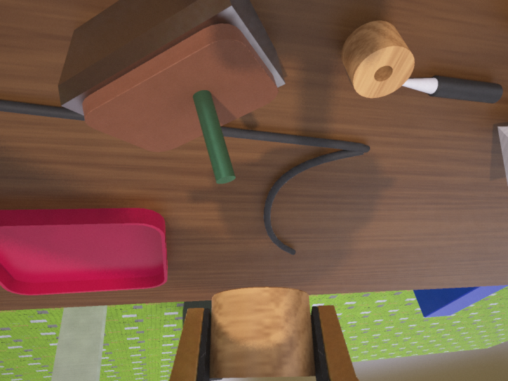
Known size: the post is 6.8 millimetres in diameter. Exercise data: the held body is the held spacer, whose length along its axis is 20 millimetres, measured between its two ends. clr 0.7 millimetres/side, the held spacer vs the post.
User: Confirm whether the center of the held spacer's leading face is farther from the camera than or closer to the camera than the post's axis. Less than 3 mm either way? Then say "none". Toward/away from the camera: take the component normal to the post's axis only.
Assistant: closer
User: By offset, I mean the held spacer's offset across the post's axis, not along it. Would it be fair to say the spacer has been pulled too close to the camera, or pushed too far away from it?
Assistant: pulled
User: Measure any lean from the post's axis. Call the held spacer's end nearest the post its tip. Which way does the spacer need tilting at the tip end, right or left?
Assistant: Left
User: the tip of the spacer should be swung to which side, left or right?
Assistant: left
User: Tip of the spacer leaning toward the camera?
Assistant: No
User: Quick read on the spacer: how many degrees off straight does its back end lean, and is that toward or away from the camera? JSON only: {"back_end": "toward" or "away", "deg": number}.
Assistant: {"back_end": "toward", "deg": 12}
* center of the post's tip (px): [225, 179]
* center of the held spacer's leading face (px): [260, 296]
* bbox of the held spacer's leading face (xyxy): [212, 286, 308, 305]
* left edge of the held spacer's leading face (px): [212, 298]
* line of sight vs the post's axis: 72 deg
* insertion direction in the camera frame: [-0.28, -0.92, 0.27]
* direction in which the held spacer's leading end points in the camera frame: [-0.02, -0.89, 0.46]
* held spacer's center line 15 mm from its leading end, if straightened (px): [276, 353]
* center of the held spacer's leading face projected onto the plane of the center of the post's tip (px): [223, 168]
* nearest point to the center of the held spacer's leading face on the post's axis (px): [259, 297]
